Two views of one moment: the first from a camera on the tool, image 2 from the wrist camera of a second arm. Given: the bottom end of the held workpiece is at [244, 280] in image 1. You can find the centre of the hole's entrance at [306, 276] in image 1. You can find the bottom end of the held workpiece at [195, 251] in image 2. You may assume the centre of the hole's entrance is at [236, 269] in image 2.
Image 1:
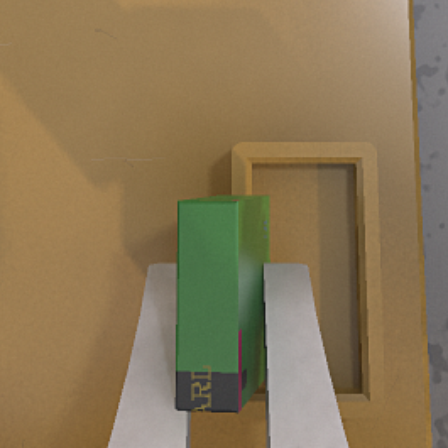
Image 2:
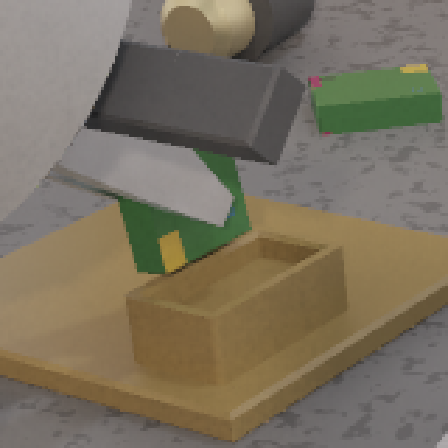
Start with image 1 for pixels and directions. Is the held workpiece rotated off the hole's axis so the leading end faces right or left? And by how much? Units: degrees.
right, 9°

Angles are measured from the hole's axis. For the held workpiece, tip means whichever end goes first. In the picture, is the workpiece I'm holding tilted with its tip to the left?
No

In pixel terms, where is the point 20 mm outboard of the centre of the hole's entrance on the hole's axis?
[320, 295]

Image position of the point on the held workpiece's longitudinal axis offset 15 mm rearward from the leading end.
[221, 295]

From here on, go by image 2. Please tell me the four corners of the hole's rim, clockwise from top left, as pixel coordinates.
[145, 293], [258, 232], [322, 246], [211, 309]

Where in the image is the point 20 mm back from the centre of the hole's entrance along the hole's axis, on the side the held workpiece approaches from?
[218, 133]

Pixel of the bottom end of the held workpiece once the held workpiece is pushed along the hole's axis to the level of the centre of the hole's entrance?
[197, 261]

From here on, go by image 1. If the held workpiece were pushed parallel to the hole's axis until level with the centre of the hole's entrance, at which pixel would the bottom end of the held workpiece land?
[244, 279]

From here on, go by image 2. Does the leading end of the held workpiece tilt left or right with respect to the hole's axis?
right

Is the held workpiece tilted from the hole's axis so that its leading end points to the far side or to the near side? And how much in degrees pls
near side, 7°
